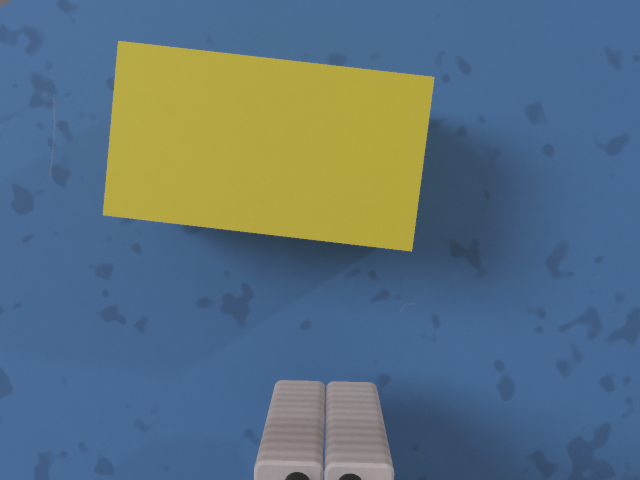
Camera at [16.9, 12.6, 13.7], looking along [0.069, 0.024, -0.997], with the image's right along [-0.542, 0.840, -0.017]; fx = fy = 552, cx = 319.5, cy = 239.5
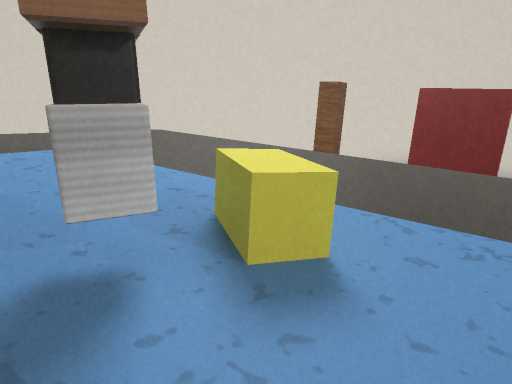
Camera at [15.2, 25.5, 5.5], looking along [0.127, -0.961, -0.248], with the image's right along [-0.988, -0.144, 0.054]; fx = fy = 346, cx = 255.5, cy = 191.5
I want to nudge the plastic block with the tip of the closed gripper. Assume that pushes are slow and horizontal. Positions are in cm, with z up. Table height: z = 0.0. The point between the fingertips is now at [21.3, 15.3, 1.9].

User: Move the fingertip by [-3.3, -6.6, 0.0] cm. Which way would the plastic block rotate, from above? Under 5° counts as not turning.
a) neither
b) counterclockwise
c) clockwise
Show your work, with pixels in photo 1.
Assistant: The push goes from [324, 438] to [148, 148].
In photo 1, it goes mostly up.
The center of mass is at [275, 154].
The push's line passes left of the center of mass.
Pushing up, left of the center of mass, turns it clockwise.
Answer: c
